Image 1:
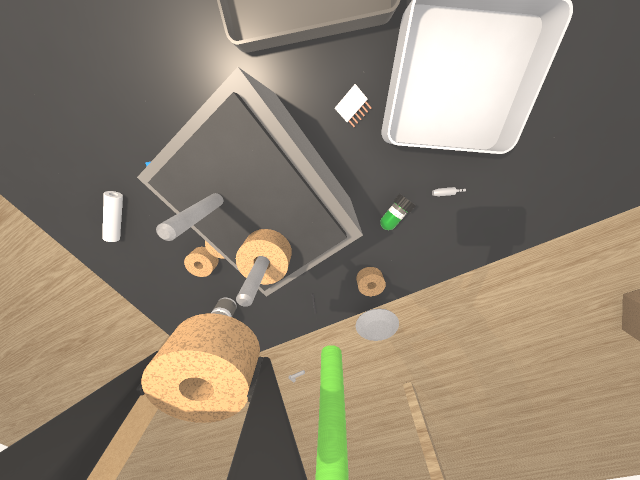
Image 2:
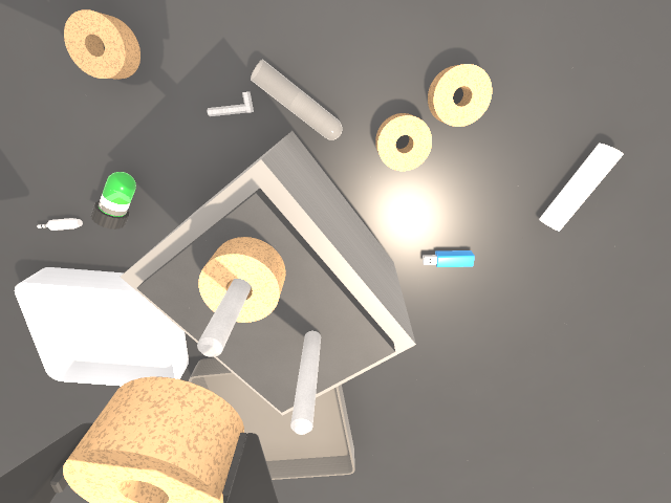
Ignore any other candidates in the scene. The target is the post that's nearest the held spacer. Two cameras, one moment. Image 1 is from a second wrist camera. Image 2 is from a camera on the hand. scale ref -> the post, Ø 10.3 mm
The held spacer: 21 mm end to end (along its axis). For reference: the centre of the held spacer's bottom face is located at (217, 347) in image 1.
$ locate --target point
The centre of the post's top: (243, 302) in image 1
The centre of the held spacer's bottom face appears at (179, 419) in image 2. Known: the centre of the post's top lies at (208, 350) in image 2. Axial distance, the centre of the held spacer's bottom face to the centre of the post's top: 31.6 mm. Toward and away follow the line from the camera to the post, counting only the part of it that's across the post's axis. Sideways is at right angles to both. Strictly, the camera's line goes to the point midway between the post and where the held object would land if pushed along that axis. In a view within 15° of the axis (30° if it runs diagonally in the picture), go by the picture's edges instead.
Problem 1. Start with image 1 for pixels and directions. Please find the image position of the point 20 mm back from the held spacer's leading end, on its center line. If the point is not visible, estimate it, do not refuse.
(197, 387)
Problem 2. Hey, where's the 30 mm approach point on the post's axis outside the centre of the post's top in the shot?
(223, 344)
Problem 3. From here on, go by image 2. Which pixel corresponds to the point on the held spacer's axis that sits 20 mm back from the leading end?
(145, 489)
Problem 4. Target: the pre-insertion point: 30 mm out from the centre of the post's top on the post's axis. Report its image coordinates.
(175, 415)
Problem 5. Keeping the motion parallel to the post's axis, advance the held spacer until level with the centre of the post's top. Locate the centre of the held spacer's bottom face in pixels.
(213, 350)
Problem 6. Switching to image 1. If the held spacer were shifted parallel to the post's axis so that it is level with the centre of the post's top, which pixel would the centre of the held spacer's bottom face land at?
(239, 302)
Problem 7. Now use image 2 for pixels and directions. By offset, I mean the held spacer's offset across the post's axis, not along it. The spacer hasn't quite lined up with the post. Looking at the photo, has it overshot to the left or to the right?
It has overshot to the right.
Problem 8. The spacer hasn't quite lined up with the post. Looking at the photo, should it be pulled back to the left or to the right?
It should be pulled back to the left.
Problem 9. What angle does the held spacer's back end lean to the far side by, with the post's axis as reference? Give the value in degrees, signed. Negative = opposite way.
6
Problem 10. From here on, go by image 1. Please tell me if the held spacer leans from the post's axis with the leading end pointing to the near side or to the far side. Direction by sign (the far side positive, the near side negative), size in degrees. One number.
6
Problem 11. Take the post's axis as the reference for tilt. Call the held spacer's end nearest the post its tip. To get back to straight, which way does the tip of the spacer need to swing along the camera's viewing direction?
Toward the camera
